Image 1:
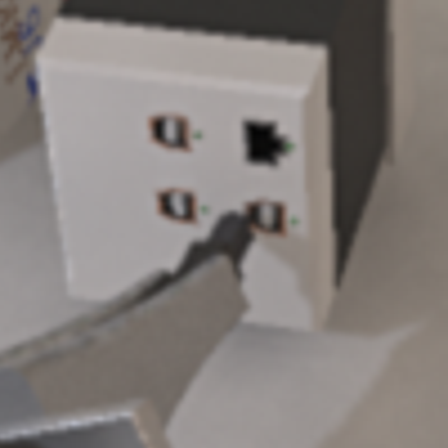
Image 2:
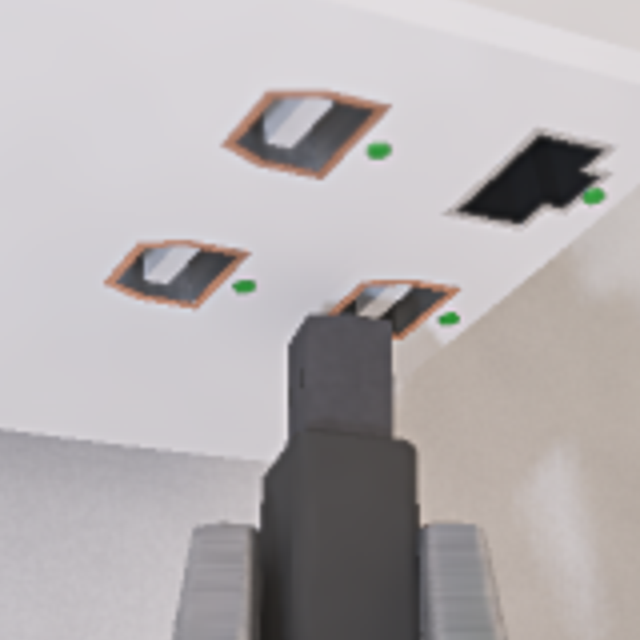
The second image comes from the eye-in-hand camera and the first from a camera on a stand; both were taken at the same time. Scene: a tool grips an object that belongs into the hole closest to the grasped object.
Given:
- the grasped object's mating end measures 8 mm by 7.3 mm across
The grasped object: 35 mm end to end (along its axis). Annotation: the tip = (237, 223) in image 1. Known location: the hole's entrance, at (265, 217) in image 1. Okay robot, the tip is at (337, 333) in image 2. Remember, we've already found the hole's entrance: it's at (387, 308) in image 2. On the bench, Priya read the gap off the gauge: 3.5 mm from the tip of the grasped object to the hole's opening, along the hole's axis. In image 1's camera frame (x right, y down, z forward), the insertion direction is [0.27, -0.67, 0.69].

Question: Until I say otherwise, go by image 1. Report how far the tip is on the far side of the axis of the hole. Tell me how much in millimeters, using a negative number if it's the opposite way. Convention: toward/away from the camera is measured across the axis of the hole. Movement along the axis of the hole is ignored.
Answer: +1.8

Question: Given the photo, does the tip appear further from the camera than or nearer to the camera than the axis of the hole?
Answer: Further
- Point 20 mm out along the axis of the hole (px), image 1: (243, 274)
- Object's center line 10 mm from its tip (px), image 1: (221, 253)

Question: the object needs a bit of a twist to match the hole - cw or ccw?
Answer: cw
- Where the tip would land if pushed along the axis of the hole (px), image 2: (332, 298)

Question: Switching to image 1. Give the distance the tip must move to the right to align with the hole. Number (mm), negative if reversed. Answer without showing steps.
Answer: +5.6

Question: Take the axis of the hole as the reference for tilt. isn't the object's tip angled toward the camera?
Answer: yes

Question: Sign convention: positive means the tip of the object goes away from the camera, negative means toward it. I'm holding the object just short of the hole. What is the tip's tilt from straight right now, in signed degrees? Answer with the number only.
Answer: -6
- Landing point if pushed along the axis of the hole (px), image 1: (241, 213)
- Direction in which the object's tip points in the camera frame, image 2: [0.00, -0.77, 0.64]
